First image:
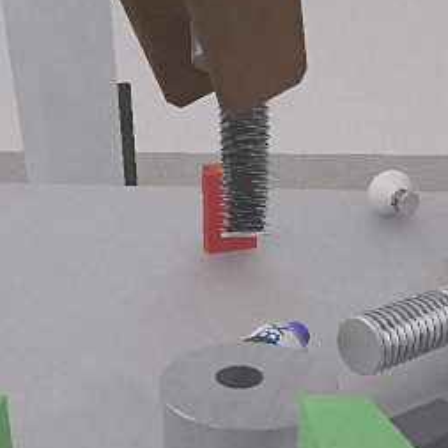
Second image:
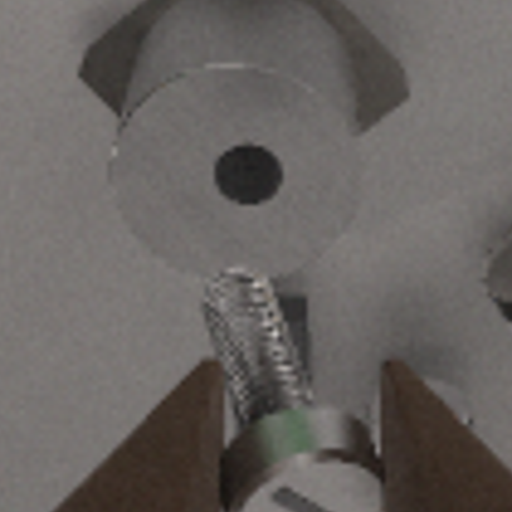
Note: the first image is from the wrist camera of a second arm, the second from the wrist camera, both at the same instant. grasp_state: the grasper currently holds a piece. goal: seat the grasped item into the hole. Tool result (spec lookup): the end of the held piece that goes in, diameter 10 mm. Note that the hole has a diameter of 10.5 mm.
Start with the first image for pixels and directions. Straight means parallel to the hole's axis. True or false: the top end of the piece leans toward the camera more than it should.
False
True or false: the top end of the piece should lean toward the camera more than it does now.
True
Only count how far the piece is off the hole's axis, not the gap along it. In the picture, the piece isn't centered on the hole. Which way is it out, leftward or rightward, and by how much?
Rightward, 1 mm
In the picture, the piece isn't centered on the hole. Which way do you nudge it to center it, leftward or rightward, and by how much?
Leftward, 1 mm
